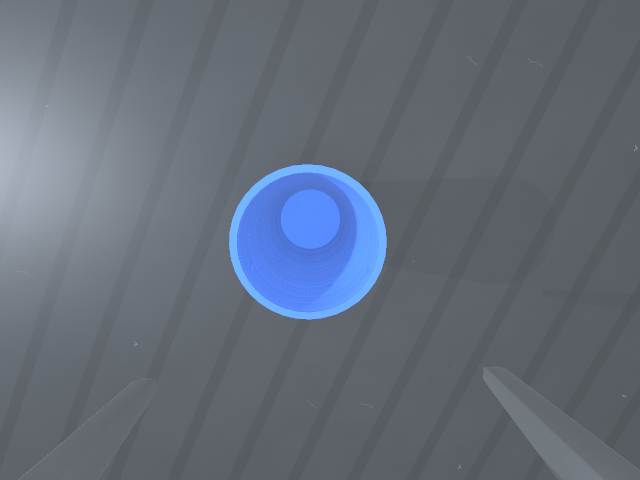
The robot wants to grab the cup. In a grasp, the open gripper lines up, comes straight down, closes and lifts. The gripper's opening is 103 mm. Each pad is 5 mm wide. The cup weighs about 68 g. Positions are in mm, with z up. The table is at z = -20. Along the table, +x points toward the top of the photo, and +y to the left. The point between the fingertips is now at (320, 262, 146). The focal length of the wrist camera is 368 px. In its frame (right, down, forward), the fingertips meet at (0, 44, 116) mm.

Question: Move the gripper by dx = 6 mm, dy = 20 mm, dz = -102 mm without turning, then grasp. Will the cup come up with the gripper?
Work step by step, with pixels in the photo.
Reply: Open fingertips: (195, 277) and (371, 271)
Their height above the table: 63 mm
Way in: clear.
The fingers overlap it by 43 mm from their tips.
They only catch its edge, so the first finger pushes it aside.
Answer: No

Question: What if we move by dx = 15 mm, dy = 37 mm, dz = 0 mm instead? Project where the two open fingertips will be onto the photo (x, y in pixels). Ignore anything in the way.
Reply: (31, 338) and (368, 327)

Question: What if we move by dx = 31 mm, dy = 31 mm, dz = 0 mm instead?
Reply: (43, 290) and (388, 279)

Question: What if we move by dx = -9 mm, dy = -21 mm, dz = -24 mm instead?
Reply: (240, 368) and (507, 359)

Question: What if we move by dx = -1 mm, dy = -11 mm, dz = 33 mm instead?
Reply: (144, 469) and (595, 453)
